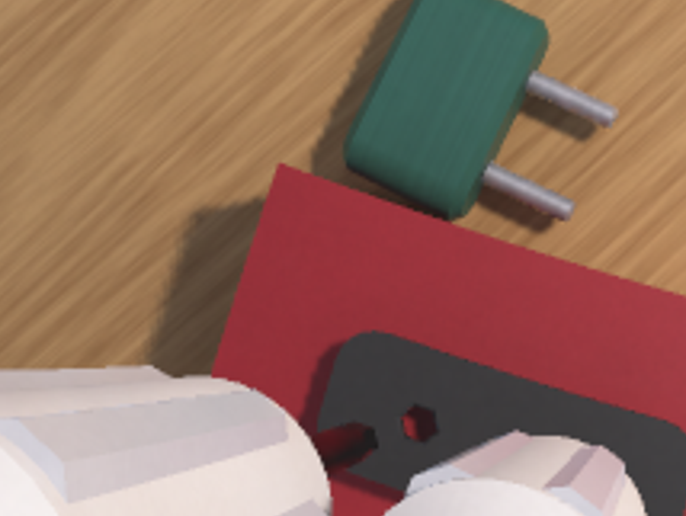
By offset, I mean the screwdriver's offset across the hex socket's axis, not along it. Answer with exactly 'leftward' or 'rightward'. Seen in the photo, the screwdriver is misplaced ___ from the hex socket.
leftward
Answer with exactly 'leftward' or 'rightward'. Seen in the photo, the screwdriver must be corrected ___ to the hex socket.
rightward
